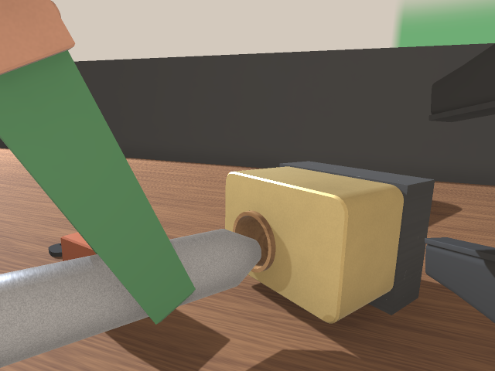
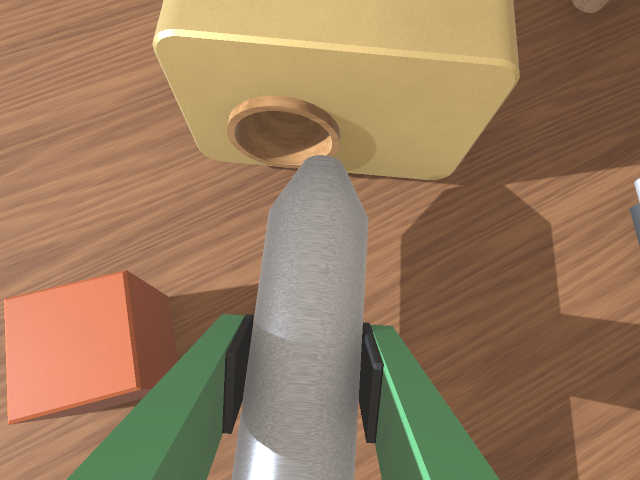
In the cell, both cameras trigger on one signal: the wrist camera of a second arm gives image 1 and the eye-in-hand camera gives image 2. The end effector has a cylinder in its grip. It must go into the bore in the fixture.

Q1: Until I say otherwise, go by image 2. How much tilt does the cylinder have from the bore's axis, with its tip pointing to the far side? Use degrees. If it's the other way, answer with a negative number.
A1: 0

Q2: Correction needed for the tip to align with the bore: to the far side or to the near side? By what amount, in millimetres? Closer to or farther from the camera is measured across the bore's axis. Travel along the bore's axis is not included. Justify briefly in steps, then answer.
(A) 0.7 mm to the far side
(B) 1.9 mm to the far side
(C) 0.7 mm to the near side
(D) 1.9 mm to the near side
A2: Image 2: tip at [323, 165], bore at [283, 140]
Image 1: tip at [254, 250], bore at [250, 241]
Let g be the gap along the axis, d the offset away from image 2's camera, and s the offset to the right in image 2
s ≈ 12.8 mm
In image 2 it looks 5.4 mm out along the axis: 0.85 g + 0.52 d - 0.03 s = 5.4
In image 1 it looks 4.6 mm across the axis (down is positive): 0.87 d + 0.49 s = 4.6
Solving: g = 8.0 mm, d = -1.9 mm
Answer: B
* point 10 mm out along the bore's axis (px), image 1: [236, 245]
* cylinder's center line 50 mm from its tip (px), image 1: [161, 275]
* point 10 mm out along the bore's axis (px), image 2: [279, 169]
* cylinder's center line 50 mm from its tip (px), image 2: [307, 336]
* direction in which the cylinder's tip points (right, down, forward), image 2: [0.09, -0.94, 0.33]
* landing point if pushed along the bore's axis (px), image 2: [325, 142]
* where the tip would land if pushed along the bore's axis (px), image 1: [265, 247]

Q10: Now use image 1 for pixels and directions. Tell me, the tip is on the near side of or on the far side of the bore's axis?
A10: near side
